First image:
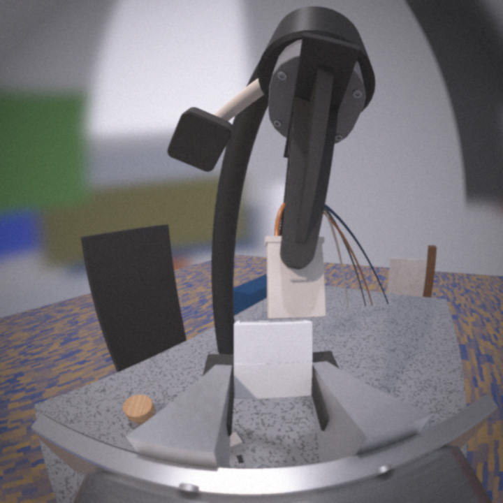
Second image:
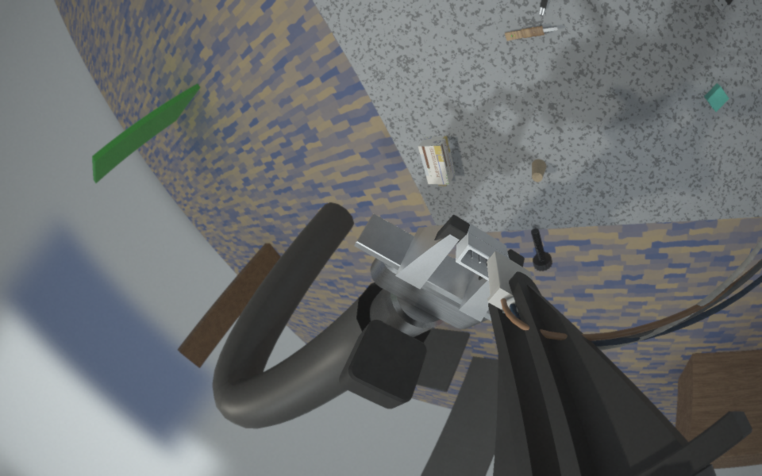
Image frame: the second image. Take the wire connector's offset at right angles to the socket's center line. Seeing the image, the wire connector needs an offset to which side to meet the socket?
The left

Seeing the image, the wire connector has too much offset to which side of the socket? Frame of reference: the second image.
The right

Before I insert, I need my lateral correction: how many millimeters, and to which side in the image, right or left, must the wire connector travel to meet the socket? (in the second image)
11 mm, left
